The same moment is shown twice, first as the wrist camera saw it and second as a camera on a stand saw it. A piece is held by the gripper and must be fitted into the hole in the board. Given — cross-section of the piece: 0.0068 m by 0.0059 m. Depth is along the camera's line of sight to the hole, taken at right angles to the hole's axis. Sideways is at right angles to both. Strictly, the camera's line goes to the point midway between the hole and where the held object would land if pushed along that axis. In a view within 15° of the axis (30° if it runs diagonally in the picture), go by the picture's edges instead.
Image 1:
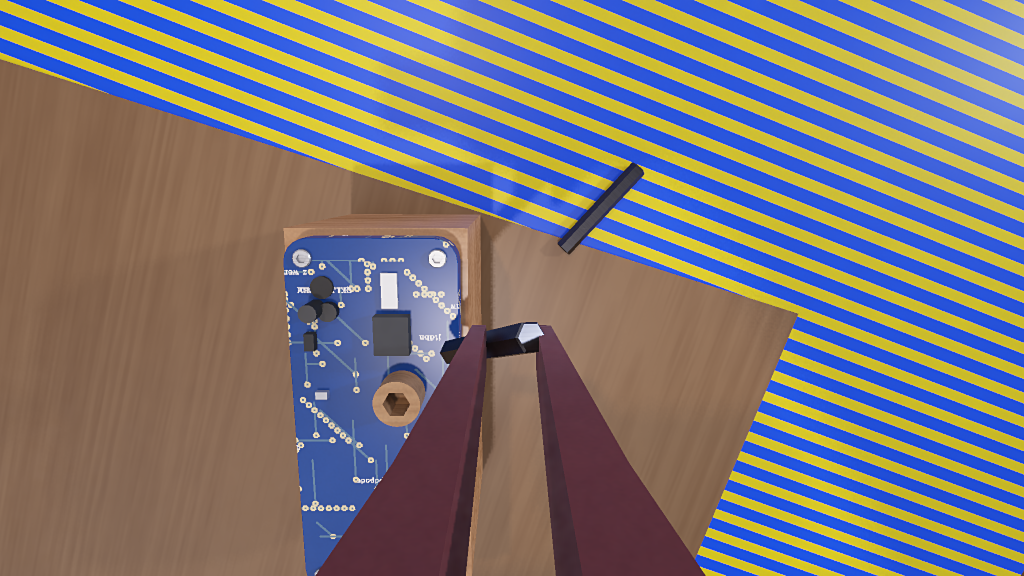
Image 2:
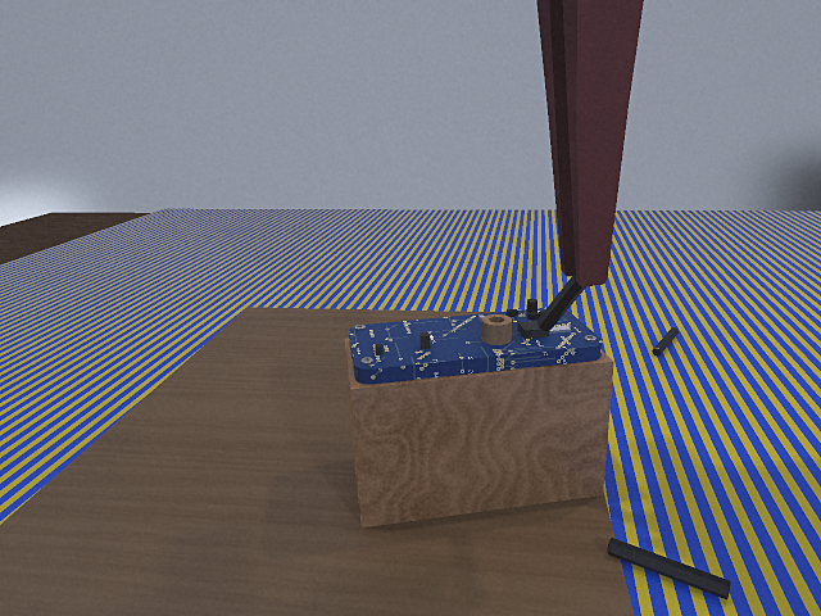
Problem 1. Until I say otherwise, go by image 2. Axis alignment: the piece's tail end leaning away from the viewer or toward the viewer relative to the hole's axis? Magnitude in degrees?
21.0 degrees toward
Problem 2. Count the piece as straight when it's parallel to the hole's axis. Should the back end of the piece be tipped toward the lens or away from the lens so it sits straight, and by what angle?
Away from the lens, 21.0°
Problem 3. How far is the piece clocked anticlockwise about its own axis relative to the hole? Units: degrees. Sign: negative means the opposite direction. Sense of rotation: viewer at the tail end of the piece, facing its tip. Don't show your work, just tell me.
0.0
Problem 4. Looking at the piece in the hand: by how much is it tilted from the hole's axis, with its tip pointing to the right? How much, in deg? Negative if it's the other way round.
-27.4
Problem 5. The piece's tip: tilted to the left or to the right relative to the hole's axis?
left
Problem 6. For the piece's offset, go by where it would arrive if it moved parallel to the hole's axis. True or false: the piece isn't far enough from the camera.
True
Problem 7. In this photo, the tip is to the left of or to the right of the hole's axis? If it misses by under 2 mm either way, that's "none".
right
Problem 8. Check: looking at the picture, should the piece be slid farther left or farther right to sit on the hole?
Farther left
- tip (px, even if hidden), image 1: (451, 352)
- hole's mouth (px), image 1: (396, 404)
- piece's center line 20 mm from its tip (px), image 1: (482, 346)
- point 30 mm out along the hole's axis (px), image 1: (368, 458)
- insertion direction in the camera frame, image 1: [0.00, -0.18, 0.98]
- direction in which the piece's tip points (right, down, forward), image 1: [-0.45, 0.17, 0.88]
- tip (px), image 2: (543, 326)
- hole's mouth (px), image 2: (496, 319)
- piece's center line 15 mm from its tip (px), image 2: (562, 302)
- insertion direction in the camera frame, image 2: [0.04, 0.95, 0.32]
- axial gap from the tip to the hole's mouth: 1.7 mm
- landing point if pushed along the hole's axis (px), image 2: (543, 329)
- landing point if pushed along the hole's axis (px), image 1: (452, 350)
